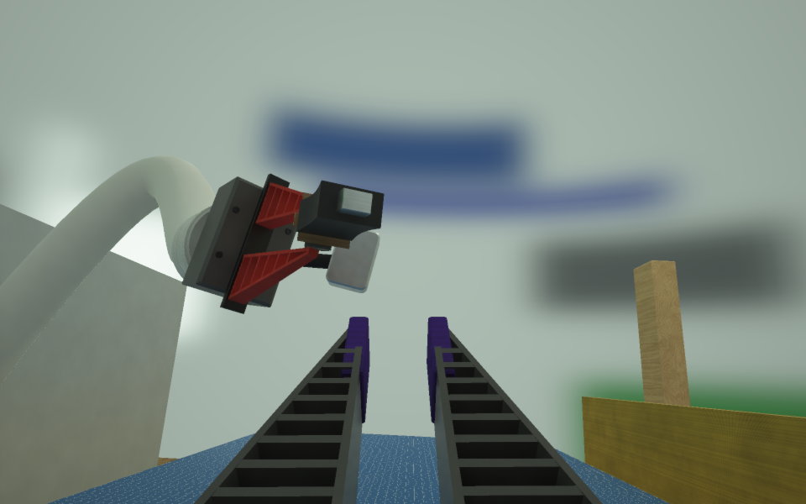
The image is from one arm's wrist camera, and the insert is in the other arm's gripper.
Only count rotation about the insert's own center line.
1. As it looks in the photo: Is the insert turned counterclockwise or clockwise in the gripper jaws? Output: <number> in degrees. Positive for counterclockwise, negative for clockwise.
11
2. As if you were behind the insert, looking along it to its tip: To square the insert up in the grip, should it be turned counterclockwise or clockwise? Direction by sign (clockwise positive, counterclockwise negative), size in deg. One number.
-11
